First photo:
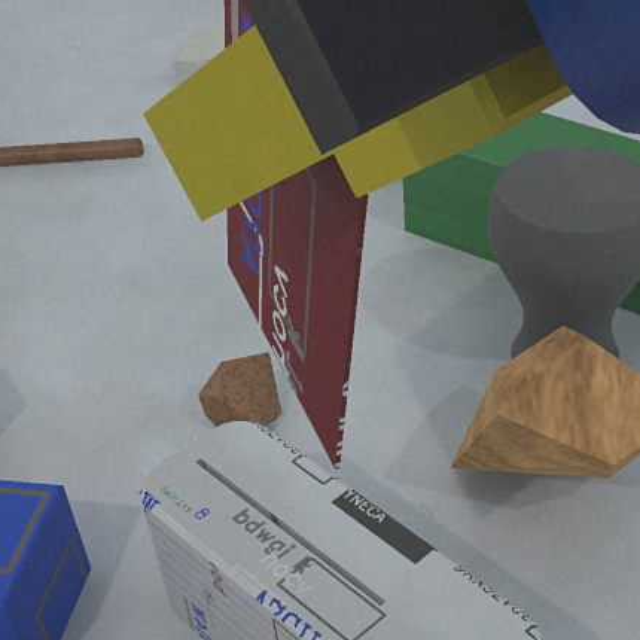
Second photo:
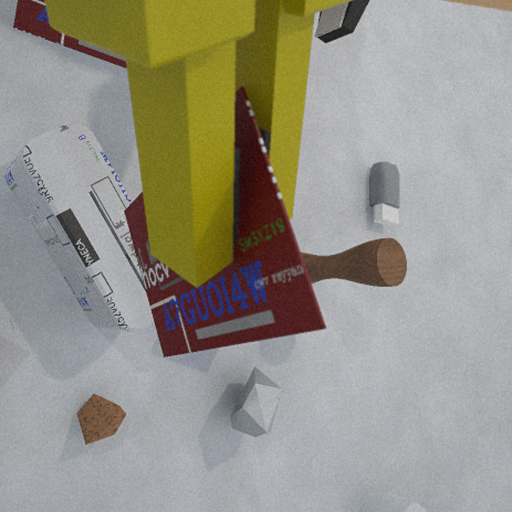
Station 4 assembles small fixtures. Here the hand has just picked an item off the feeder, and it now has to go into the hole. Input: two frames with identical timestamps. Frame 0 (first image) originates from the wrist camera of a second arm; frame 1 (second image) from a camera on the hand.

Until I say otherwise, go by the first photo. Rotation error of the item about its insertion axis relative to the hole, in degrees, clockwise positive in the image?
+20
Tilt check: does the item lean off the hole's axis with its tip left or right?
Left
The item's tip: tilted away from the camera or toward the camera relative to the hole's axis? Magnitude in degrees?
Away, 9°
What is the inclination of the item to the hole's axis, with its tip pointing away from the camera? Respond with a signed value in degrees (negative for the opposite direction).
9
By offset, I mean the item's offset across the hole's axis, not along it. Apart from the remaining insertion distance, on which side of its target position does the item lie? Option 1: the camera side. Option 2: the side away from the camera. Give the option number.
2
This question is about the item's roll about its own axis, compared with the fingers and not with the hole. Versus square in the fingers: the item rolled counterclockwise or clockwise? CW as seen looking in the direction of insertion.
Clockwise
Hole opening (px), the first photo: (285, 527)
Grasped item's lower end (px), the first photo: (280, 360)
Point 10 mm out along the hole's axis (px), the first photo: (279, 492)
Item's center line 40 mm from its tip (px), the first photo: (286, 195)
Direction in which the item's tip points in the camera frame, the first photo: [-0.13, 0.62, 0.77]
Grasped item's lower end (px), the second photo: (144, 281)
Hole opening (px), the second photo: (123, 249)
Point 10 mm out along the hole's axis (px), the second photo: (133, 246)
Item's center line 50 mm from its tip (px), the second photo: (205, 245)
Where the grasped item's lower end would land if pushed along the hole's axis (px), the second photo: (112, 284)
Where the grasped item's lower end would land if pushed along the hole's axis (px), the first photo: (296, 471)
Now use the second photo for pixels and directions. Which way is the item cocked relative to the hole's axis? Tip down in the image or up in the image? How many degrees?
Down, 10°
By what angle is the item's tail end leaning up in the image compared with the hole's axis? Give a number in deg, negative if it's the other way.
10
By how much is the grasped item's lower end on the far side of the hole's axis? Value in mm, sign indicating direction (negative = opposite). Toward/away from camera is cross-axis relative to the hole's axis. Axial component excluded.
-6.8
